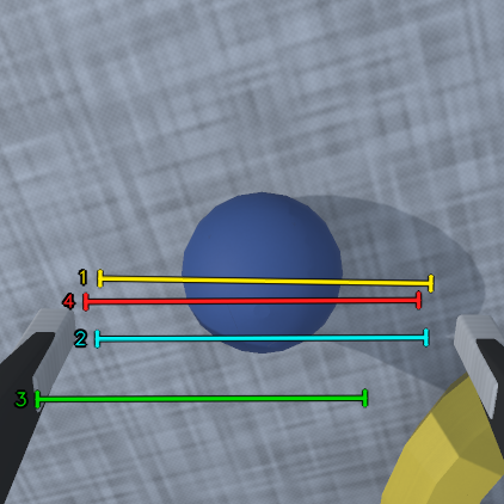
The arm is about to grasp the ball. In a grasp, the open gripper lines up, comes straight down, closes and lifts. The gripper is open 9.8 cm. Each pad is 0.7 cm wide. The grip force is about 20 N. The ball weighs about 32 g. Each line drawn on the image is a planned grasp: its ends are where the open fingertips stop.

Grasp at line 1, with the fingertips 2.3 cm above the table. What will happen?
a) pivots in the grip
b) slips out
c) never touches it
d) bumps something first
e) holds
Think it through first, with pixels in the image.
Open fingertips: (100, 278) and (430, 283)
Way in: clear.
The fingers overlap it by 2.4 cm from their tips.
Width at the pads: 4.6 cm
Once gripped, the pads press on it head-on.
Weight: about 32 g
Center of mass: (262, 272), 0.3 cm horizontally from the middle of where it's gripped
The pads can hold that.
Answer: e
